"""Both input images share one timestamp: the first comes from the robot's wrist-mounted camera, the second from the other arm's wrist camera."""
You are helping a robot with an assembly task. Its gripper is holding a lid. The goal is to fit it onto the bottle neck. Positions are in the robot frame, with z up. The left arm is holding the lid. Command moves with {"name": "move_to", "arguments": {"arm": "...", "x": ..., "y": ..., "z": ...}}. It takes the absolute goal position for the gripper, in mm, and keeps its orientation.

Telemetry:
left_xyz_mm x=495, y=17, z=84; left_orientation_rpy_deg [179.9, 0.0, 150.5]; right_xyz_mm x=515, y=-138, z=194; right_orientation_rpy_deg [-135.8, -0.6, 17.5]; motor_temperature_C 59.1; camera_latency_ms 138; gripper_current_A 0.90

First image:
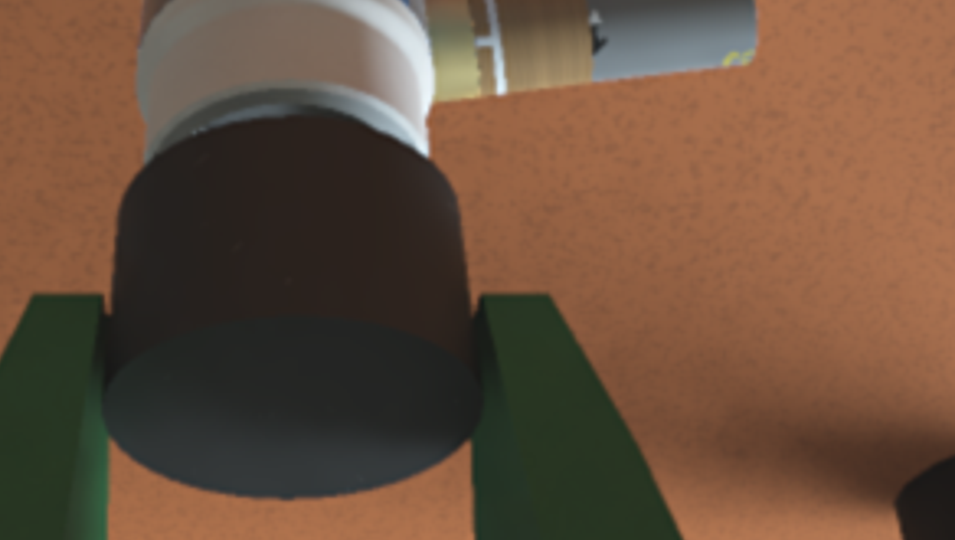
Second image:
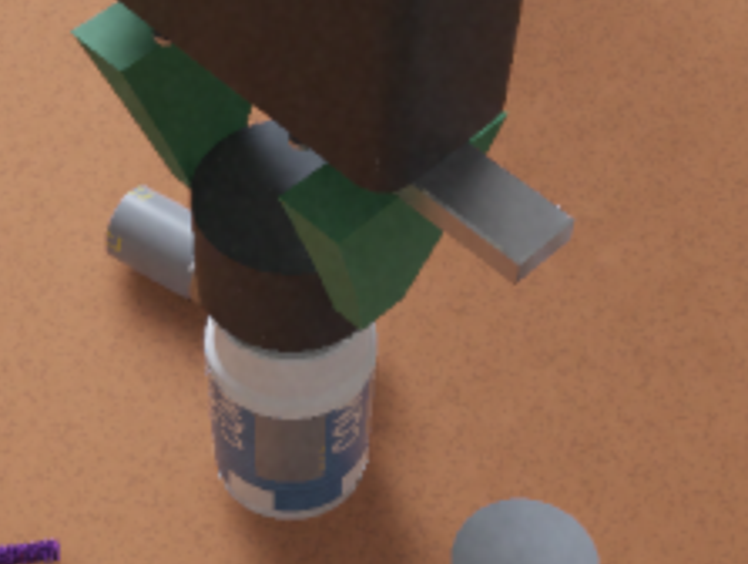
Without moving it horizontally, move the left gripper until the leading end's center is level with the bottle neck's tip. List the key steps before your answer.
Now at x=495, y=17, z=84
Move by x=0, y=0, z=-7
x: 495 + 0 = 495
y: 17 + 0 = 17
z: 84 - 7 = 77
=> {"name": "move_to", "arguments": {"arm": "left", "x": 495, "y": 17, "z": 77}}

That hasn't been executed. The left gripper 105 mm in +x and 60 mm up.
{"name": "move_to", "arguments": {"arm": "left", "x": 600, "y": 17, "z": 144}}
